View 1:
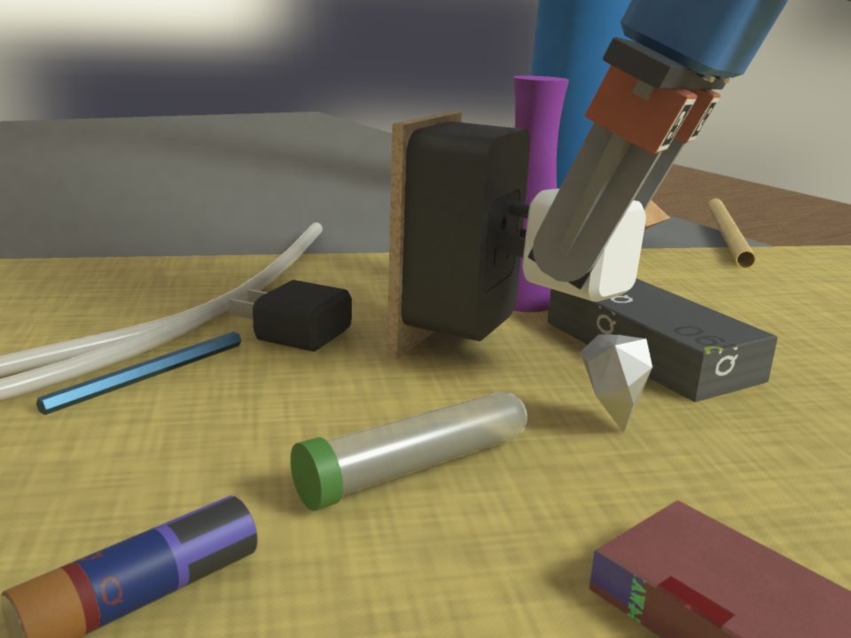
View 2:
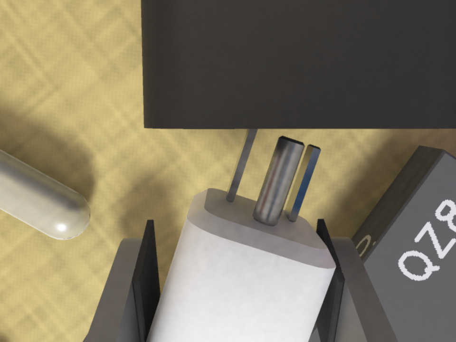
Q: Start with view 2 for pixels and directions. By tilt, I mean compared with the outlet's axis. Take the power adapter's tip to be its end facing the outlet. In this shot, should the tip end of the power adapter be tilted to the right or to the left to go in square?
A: It should be tilted to the left.
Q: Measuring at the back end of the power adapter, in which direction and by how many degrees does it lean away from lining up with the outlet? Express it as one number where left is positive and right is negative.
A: +18°
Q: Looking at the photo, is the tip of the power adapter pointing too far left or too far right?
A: It's pointing too far right.
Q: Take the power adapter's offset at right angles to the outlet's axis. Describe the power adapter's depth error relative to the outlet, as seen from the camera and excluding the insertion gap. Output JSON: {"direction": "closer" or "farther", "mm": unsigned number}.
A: {"direction": "closer", "mm": 6}
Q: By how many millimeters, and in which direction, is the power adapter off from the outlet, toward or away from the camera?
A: 6 mm toward the camera
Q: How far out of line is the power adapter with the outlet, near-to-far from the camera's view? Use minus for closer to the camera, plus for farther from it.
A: -6 mm
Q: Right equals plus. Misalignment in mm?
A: 1 mm
